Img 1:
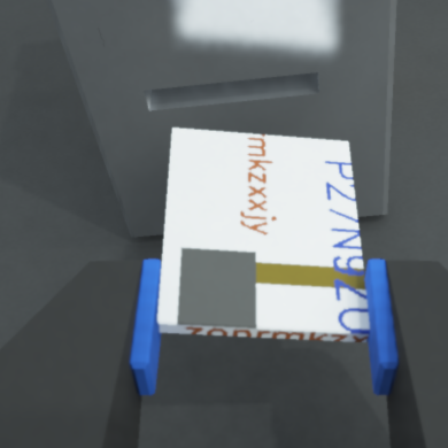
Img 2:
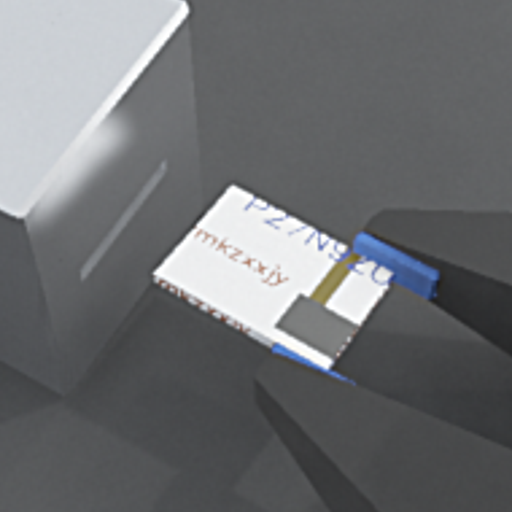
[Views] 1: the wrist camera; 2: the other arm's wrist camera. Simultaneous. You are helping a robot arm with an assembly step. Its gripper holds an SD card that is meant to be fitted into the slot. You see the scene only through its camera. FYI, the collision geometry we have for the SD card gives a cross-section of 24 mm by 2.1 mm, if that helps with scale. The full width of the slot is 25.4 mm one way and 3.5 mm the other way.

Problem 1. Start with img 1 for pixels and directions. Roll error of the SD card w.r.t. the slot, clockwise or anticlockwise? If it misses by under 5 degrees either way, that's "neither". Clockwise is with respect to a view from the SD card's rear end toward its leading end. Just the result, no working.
Clockwise
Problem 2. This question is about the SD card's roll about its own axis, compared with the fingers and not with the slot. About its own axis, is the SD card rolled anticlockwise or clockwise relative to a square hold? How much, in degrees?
Clockwise, 7 degrees
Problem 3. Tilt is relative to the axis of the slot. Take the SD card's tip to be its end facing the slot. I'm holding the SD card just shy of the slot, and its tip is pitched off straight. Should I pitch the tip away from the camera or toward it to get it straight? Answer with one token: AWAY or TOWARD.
AWAY
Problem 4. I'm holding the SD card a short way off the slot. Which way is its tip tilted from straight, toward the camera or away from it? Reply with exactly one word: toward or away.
toward
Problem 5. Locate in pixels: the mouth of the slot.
(232, 91)
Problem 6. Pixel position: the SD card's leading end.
(260, 139)
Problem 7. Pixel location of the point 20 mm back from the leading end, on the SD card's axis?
(263, 251)
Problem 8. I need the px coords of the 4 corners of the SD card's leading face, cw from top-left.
(172, 126), (348, 140), (345, 152), (172, 138)
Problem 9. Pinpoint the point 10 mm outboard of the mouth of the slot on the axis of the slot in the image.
(231, 136)
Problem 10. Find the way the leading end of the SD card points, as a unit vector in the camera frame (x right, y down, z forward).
[-0.02, -0.83, 0.56]
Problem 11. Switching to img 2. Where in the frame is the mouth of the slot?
(124, 219)
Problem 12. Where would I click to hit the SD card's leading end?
(193, 232)
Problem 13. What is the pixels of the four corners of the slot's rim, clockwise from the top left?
(165, 159), (166, 171), (82, 281), (79, 271)
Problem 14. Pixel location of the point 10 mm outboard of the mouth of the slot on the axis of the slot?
(174, 246)
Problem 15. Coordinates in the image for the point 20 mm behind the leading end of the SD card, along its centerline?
(296, 289)
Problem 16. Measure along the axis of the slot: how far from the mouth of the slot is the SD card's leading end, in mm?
11.3 mm
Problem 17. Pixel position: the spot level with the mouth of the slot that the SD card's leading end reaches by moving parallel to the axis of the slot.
(137, 202)
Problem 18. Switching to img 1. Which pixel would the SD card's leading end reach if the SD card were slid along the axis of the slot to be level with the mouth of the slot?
(259, 89)
